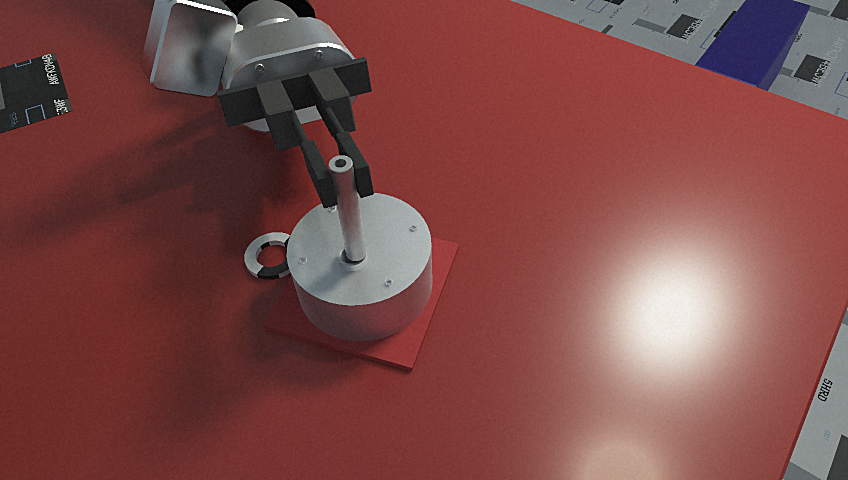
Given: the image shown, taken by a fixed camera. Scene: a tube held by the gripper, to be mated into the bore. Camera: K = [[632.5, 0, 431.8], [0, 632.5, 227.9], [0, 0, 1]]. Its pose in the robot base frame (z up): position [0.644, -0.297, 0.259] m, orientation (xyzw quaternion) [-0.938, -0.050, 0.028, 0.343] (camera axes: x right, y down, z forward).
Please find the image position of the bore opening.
[351, 253]

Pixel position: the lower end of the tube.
[356, 252]

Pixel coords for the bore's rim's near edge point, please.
[353, 262]

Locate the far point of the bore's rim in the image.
[350, 245]

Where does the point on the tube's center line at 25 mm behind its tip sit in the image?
[350, 222]

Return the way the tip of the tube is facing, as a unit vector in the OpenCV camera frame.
[0.01, 0.62, 0.79]

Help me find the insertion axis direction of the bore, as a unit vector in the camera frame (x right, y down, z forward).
[0.02, 0.65, 0.76]

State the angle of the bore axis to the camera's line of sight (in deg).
39°

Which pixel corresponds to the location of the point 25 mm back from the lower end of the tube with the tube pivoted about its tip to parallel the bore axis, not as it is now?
[350, 220]

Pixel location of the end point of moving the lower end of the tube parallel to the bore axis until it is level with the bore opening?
[356, 255]

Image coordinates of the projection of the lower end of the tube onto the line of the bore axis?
[351, 251]

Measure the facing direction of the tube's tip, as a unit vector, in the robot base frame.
[-0.01, 0.03, -1.00]

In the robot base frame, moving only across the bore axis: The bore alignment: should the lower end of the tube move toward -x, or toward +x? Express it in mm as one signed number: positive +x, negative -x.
-3

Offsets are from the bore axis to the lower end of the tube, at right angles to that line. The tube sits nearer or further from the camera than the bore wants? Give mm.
Nearer, 1 mm.

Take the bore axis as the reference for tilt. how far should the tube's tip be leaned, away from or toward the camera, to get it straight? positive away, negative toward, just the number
-2°

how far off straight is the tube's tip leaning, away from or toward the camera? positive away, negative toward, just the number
+2°

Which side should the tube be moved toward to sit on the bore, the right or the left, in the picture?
left

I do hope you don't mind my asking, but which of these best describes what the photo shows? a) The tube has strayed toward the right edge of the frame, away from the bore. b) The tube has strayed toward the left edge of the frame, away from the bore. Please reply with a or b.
a

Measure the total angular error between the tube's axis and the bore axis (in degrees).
2°
